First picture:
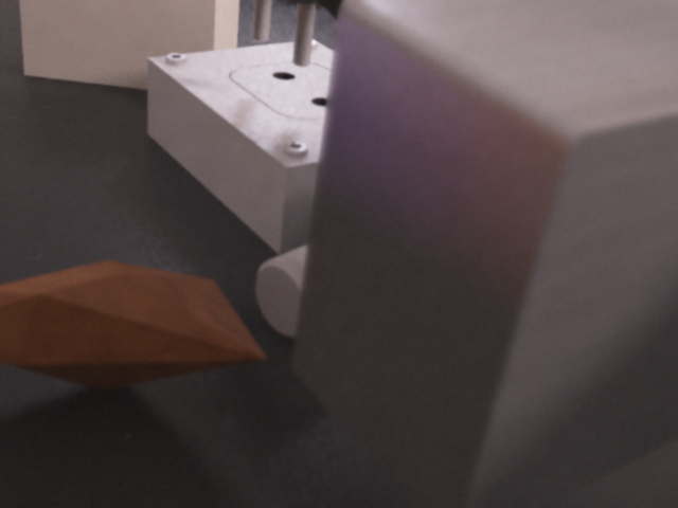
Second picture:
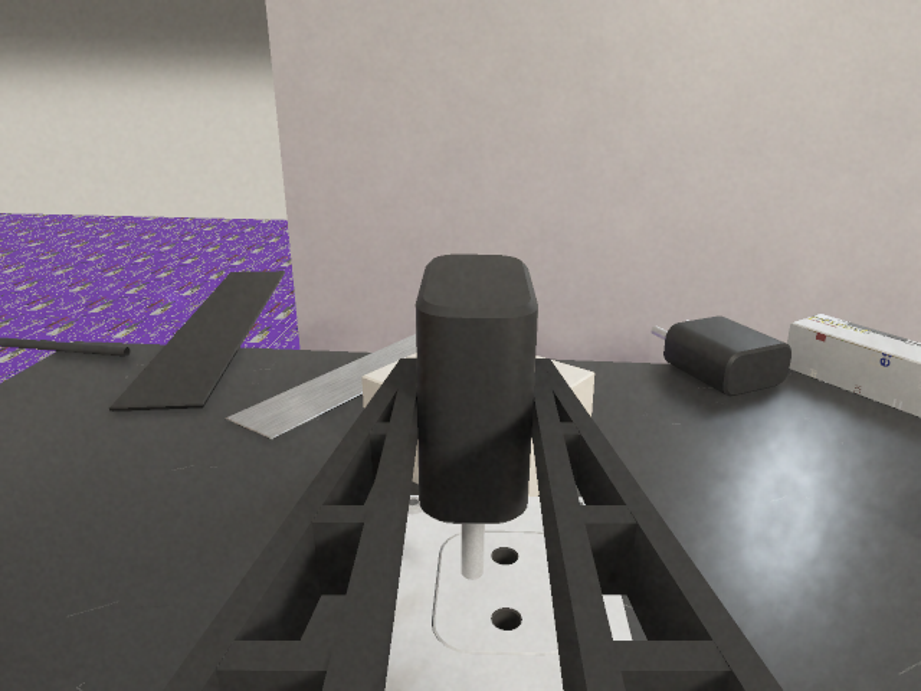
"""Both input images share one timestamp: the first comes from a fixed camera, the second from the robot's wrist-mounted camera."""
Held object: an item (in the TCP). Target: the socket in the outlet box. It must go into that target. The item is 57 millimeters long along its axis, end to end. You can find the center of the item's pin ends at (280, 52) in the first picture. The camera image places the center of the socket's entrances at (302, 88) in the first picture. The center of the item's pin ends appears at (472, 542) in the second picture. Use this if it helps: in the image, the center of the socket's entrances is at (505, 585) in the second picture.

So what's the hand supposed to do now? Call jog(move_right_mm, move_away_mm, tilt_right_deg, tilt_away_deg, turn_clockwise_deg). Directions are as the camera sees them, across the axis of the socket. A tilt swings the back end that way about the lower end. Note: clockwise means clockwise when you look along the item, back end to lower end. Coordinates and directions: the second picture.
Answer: jog(7.1, -0.9, -1, 0, 1)
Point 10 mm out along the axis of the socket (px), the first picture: (306, 51)
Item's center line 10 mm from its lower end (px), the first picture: (283, 12)
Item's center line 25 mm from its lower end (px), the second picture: (474, 436)
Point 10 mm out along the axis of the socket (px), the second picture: (506, 546)
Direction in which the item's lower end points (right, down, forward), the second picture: [-0.02, 0.93, 0.37]
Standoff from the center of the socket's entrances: 0.0101 m
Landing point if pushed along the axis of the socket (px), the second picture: (472, 581)
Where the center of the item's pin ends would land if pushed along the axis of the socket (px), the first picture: (277, 90)
